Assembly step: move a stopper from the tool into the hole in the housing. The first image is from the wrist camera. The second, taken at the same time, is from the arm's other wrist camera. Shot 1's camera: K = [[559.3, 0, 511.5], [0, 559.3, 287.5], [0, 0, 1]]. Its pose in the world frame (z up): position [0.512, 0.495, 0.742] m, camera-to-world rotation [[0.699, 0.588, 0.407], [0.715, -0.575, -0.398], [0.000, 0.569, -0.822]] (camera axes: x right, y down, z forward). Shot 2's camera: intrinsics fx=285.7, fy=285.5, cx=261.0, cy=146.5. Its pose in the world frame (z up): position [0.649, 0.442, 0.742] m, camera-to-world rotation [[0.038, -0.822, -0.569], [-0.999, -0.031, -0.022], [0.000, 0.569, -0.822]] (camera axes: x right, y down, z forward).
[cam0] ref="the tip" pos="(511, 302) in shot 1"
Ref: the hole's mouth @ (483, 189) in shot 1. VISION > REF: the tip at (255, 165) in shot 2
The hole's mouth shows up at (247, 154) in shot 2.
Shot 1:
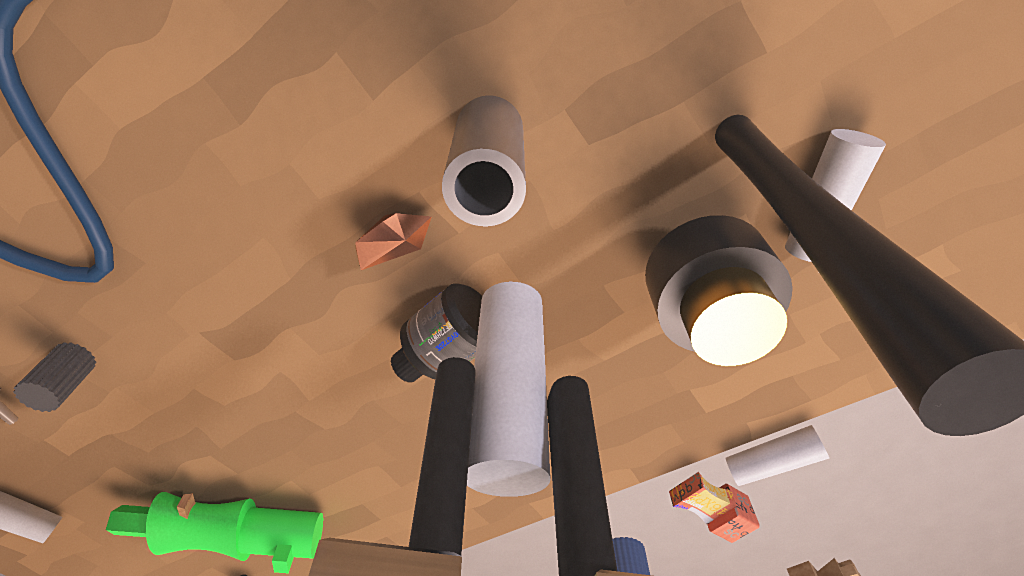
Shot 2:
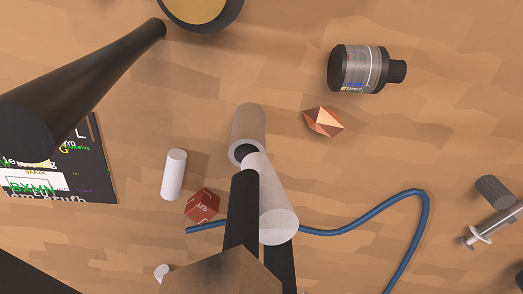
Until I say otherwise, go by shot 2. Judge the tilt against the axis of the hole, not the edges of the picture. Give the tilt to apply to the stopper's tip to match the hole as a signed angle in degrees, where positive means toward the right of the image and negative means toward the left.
+10°
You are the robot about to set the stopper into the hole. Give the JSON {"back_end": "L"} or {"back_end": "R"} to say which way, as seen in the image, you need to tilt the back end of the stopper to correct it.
{"back_end": "L"}
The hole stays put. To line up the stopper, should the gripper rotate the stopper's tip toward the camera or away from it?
Rotate the tip 9° toward the camera.
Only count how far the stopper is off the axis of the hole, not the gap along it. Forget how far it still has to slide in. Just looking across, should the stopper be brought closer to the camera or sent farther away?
farther away
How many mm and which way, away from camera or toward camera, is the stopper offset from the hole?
15.7 mm toward the camera.
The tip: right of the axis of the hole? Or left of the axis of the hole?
Right
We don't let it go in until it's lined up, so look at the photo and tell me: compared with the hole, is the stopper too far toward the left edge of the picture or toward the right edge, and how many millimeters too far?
Toward the right edge, 4.7 mm
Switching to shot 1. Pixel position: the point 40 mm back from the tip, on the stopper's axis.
(506, 467)
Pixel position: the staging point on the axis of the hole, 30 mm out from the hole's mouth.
(478, 248)
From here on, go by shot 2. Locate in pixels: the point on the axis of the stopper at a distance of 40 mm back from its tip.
(274, 223)
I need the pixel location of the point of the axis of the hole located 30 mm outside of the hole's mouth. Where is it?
(244, 190)
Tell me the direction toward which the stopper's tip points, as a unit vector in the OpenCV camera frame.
[-0.18, -0.44, 0.88]
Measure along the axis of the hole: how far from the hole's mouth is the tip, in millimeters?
29.6 mm
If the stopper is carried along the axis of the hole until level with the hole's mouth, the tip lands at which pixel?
(256, 131)
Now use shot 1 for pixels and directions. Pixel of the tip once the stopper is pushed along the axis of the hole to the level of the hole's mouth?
(511, 238)
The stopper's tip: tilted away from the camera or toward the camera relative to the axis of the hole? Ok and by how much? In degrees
Toward, 13 degrees
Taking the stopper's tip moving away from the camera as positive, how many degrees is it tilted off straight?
-13°
